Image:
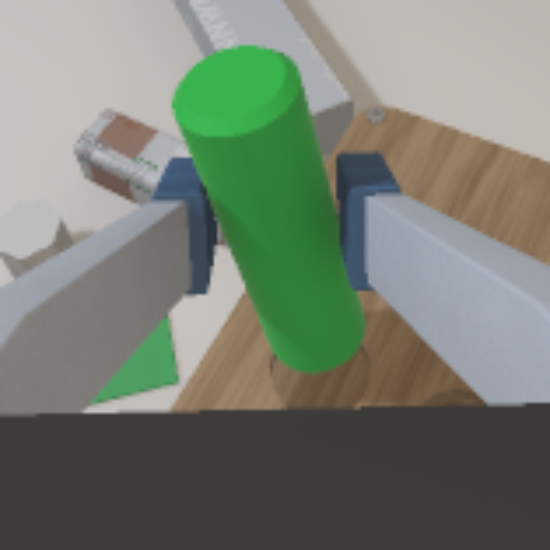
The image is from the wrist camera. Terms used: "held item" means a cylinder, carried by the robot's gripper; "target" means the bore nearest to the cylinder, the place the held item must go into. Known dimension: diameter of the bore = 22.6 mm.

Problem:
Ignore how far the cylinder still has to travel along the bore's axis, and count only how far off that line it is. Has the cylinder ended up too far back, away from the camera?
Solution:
Yes
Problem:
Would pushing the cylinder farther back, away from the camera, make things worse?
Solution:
Yes
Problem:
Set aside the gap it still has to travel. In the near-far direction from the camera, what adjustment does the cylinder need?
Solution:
Move it nearer the camera.
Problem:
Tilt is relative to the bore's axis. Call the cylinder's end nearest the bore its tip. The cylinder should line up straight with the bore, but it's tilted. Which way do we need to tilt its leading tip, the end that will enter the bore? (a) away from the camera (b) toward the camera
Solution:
a
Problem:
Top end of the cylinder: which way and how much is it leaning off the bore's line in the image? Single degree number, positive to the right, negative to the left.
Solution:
-8°
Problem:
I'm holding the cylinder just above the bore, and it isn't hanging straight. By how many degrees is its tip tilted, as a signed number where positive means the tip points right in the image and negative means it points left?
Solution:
8°
